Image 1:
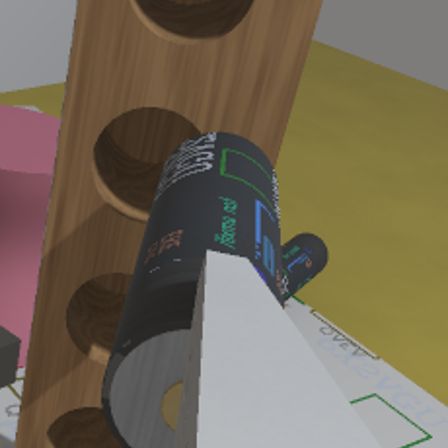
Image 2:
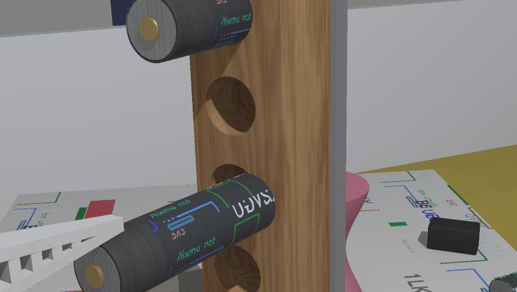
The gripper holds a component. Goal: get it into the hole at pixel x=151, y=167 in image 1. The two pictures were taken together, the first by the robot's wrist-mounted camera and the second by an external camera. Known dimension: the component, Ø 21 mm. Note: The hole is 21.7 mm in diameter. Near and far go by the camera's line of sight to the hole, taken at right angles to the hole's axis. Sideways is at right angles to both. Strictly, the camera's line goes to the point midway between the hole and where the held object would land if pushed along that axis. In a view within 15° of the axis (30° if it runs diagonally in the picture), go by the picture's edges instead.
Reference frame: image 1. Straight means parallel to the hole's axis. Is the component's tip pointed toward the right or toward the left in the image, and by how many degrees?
Toward the right, 4°

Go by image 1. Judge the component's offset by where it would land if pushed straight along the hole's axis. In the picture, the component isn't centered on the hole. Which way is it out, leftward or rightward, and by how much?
Rightward, 11.8 mm

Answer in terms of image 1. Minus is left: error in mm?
11.8 mm

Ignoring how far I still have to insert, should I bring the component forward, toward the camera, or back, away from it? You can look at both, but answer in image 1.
I should bring it forward.

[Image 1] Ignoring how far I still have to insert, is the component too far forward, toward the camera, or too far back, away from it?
It's too far back.

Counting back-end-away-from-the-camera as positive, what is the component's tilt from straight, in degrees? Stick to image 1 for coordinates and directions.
-2 degrees
